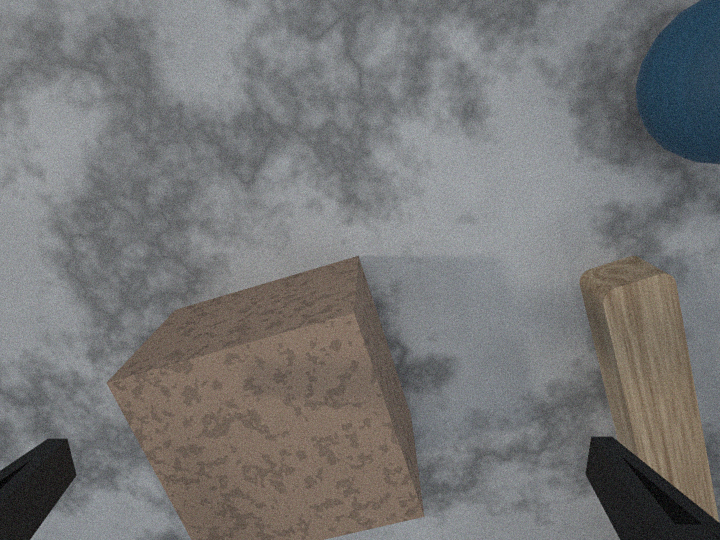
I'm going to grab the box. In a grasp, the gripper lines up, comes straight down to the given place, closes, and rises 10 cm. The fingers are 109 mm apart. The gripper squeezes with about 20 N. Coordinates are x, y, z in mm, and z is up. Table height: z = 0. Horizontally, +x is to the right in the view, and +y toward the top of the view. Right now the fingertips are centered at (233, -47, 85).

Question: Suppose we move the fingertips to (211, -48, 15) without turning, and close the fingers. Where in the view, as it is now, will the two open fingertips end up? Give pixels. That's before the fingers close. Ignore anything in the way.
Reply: (125, 321) and (436, 318)

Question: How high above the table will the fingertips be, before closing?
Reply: 15 mm

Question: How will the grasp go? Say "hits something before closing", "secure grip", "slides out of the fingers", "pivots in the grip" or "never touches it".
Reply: secure grip

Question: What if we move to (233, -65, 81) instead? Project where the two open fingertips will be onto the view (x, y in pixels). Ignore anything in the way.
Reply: (97, 508) and (568, 507)

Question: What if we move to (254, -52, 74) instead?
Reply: (190, 442) and (654, 441)

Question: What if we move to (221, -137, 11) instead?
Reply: (186, 515) and (449, 515)

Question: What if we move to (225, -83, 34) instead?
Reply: (157, 441) and (483, 440)
